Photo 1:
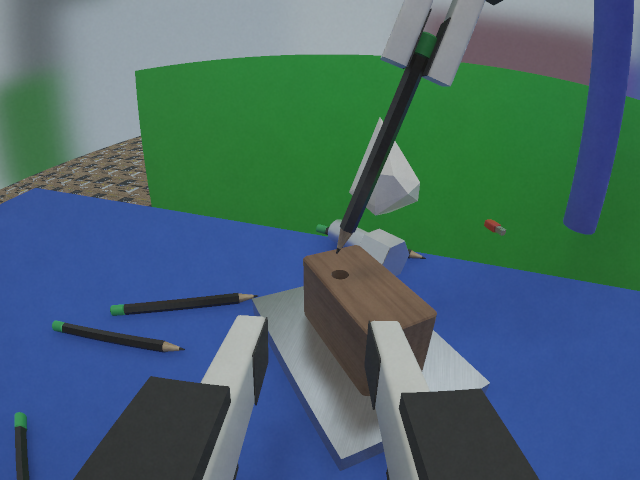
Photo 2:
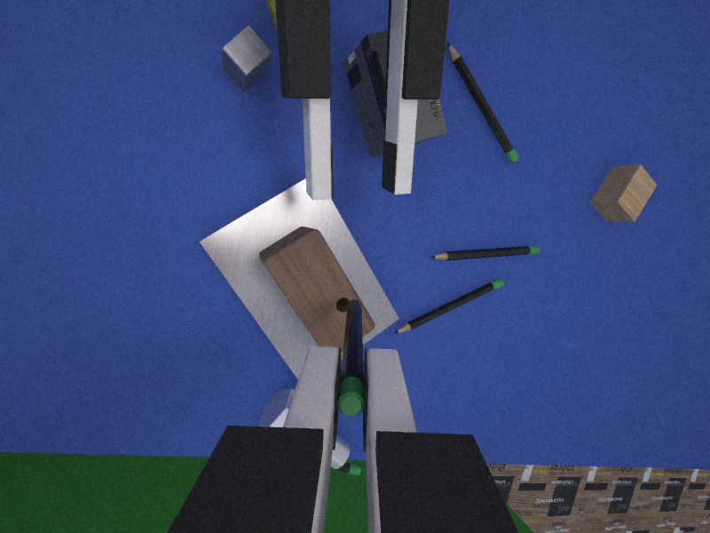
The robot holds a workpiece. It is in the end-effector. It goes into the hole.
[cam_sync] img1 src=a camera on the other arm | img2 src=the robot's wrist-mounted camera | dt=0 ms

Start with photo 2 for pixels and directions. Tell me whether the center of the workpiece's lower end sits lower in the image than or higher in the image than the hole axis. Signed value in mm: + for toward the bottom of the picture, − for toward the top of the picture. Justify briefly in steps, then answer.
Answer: Leading end at (354, 298), hole at (343, 305)
Gap along the axis ≈ 19.6 mm
Pushed straight in, it lands at (346, 292)
Its miss has a component of 12.1 px toward the top of the picture
Scale that way ≈ 1.35 px/mm
Offset = 12.1 / 1.35 = 9.0 mm
Final answer: -9.0
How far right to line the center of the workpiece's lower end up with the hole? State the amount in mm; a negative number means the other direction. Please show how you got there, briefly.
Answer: Leading end at (354, 298), hole at (343, 305)
Gap along the axis ≈ 19.6 mm
Pushed straight in, it lands at (346, 292)
Its miss has a component of 2.8 px right
Scale that way ≈ 1.32 px/mm
Offset = 2.8 / 1.32 = 2.1 mm
Final answer: -2.1
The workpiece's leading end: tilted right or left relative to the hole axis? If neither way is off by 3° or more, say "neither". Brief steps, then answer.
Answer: Leading end at (354, 298)
50 mm back along its center line: (353, 325)
If it were straight, that would be at (384, 319)
The difference has a component of 28.8 px left
At about 1.72 px/mm, that's 28.8 / 1.72 = 16.7 mm
Its tail end leans asin(16.7 / 50) = 20° that way, so its leading end points right
Final answer: right
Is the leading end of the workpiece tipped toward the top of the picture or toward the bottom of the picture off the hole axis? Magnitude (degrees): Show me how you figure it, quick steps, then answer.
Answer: Leading end at (354, 298)
50 mm back along its center line: (353, 325)
If it were straight, that would be at (384, 319)
The difference has a component of 4.2 px toward the bottom of the picture
At about 1.77 px/mm, that's 4.2 / 1.77 = 2.4 mm
Its tail end leans asin(2.4 / 50) = 3° that way, so its leading end points toward the top of the picture
Final answer: up, 3°
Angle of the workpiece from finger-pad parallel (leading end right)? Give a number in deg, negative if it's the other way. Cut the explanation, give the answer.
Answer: 0
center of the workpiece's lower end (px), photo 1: (336, 253)
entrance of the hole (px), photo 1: (340, 274)
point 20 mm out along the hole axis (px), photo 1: (341, 245)
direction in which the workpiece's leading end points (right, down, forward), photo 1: [-0.34, 0.84, 0.42]
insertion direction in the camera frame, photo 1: [-0.01, 0.89, 0.46]
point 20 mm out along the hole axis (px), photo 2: (352, 312)
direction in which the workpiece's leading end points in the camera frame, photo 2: [0.01, -0.20, 0.98]
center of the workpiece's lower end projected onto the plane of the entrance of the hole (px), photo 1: (335, 282)
